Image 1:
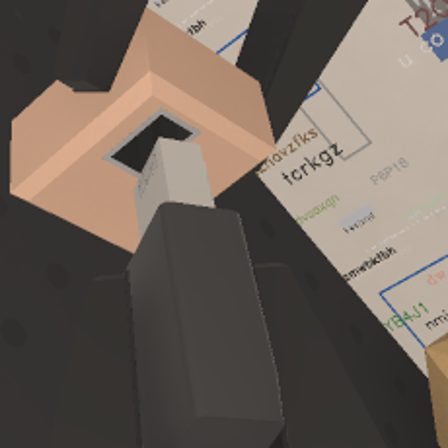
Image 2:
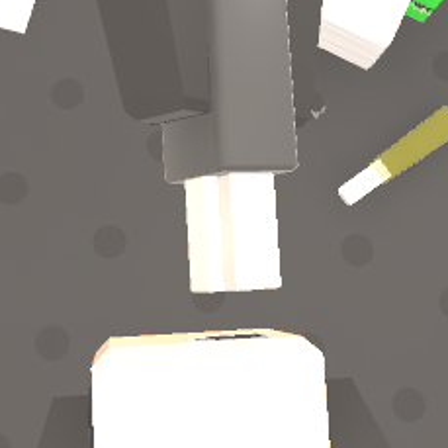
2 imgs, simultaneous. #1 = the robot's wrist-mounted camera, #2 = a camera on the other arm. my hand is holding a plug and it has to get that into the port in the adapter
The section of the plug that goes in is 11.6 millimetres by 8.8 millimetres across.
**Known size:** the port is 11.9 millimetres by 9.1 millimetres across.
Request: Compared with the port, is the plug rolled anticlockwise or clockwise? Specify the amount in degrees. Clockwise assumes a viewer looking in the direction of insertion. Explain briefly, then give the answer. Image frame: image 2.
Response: Across its tip, its midline runs from (207, 291) to (264, 287)
Matched to the port, that would run from (203, 291) to (269, 287)
So it's rolled about 23° anticlockwise
=> 23 degrees anticlockwise

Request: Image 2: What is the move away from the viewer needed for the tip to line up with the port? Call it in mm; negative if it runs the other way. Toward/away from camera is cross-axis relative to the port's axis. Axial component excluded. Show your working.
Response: Image 2: tip at (236, 289), port at (236, 336)
Image 1: tip at (165, 166), port at (151, 145)
Let g be the gap along the axis, d the offset away from image 2's camera, and s the offset to the right in image 2
s ≈ 0.3 mm
In image 2 it looks 6.1 mm out along the axis: 1.0 g + 0.05 d = 6.1
In image 1 it looks 1.8 mm across the axis (right is positive): -0.82 d - 0.58 s = 1.8
Solving: g = 6.2 mm, d = -2.4 mm
=> 2.4

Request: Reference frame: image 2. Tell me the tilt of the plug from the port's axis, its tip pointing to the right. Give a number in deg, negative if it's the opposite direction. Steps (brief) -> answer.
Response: Tip at (236, 289)
30 mm back along its center line: (222, 68)
If it were straight, that would be at (223, 69)
The difference has a component of 0.8 px to the left
At about 7.29 px/mm, that's 0.8 / 7.29 = 0.1 mm
Its tail end leans asin(0.1 / 30) = 0° that way
=> 0

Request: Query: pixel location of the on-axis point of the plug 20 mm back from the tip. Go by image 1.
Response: (184, 272)

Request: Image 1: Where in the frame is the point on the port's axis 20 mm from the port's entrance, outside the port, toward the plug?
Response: (164, 246)

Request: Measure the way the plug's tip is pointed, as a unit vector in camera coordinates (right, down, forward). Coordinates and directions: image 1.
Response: [-0.14, -0.61, 0.78]

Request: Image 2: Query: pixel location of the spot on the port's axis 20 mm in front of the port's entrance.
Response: (228, 188)

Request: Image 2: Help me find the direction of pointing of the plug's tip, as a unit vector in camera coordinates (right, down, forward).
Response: [0.06, 0.99, -0.13]

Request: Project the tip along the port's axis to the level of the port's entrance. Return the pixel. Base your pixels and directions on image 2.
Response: (239, 337)

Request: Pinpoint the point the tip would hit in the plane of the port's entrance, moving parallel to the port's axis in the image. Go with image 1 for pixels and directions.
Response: (161, 136)

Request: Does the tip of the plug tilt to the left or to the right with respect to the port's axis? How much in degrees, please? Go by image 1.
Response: 1 degree left
